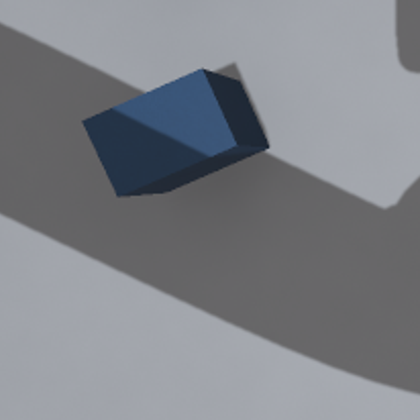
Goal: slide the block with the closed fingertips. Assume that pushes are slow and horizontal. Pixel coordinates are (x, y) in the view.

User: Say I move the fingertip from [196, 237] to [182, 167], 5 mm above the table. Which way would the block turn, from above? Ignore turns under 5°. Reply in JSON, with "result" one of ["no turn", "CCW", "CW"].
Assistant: {"result": "CW"}
